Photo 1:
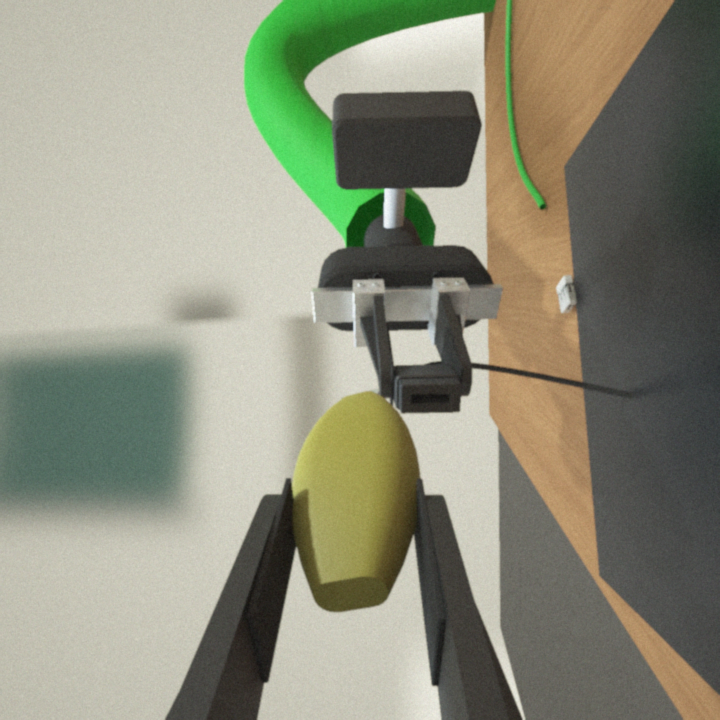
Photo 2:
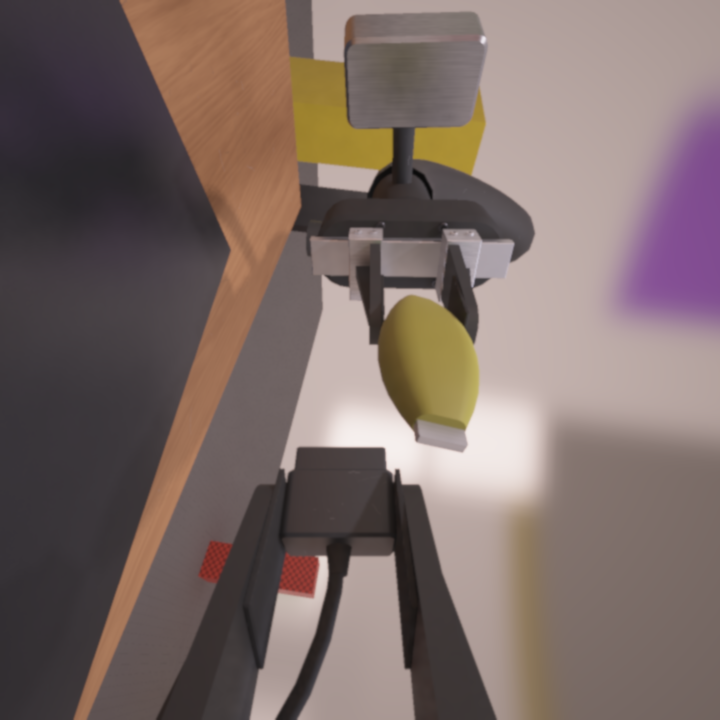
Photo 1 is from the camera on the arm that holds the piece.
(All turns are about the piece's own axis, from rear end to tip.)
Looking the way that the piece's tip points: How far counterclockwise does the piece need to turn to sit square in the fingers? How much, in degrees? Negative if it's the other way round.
-16

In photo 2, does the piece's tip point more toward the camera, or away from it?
toward

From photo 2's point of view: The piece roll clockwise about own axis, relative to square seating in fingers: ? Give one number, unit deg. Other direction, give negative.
16
